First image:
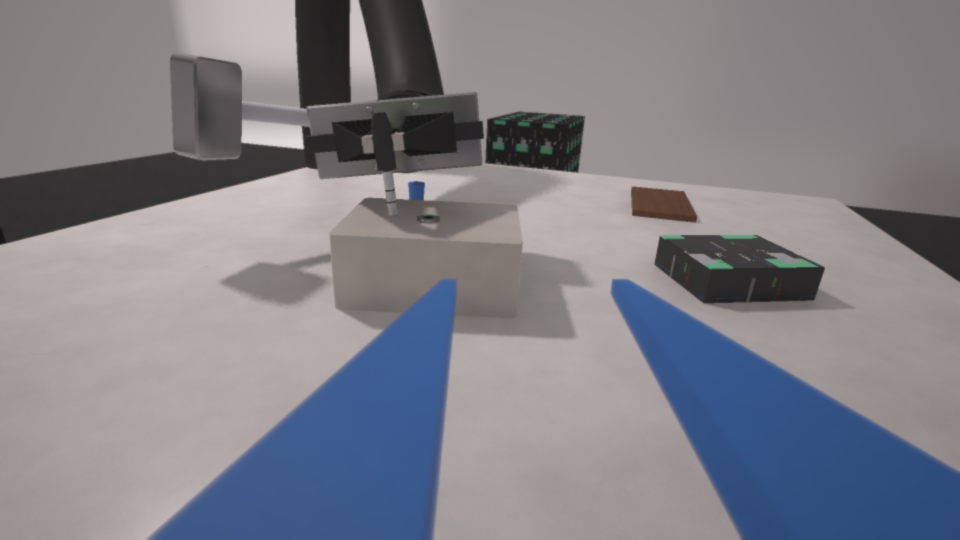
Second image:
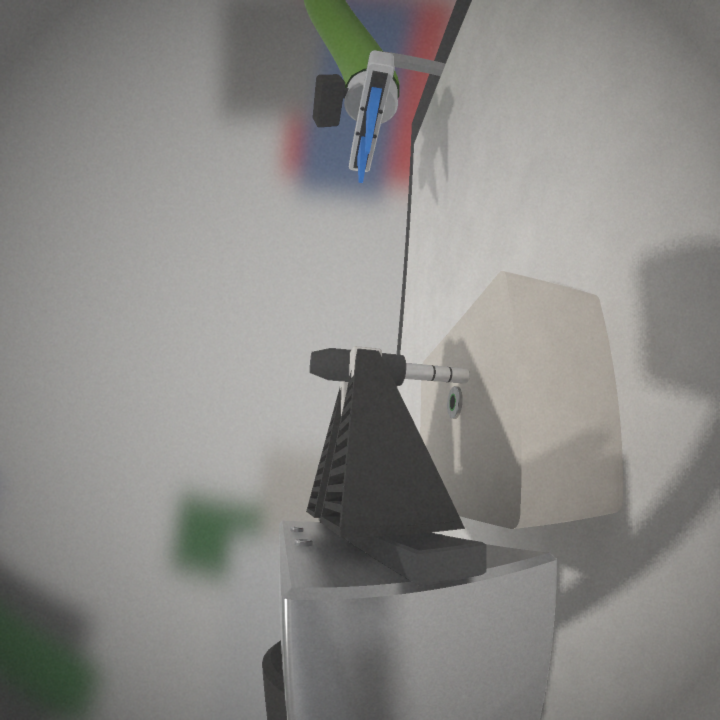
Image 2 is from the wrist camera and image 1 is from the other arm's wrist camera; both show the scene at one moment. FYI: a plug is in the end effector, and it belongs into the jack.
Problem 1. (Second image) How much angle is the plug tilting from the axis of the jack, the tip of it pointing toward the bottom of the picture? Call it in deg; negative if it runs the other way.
-1
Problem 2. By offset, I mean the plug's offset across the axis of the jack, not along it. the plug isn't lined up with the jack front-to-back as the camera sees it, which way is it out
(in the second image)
forward, toward the camera
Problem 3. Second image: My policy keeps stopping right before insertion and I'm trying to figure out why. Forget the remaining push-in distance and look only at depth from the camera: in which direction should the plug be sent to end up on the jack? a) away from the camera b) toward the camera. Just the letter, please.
a
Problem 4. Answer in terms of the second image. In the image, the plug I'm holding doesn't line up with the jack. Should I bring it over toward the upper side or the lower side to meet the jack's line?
lower
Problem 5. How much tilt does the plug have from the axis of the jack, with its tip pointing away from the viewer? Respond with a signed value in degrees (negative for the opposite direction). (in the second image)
8
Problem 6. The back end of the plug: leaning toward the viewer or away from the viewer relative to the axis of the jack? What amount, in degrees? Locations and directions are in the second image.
toward, 8°
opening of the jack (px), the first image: (428, 217)
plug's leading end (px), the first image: (393, 215)
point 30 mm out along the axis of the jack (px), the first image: (428, 172)
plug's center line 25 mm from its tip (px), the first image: (388, 177)
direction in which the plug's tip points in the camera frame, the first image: [0.08, 0.94, 0.32]
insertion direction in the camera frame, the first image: [-0.04, 0.93, 0.38]
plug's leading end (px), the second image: (467, 376)
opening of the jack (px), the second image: (452, 402)
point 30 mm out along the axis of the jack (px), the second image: (391, 397)
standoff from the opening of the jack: 2 mm
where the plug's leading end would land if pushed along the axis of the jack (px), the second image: (471, 376)
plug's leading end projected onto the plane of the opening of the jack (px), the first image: (393, 218)
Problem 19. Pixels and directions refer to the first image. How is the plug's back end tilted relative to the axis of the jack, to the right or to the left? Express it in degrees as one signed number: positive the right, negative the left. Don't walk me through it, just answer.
-7
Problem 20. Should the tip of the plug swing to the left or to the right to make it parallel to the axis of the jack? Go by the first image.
left
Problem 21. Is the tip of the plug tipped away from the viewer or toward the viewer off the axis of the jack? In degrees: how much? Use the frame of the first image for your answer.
toward, 4°
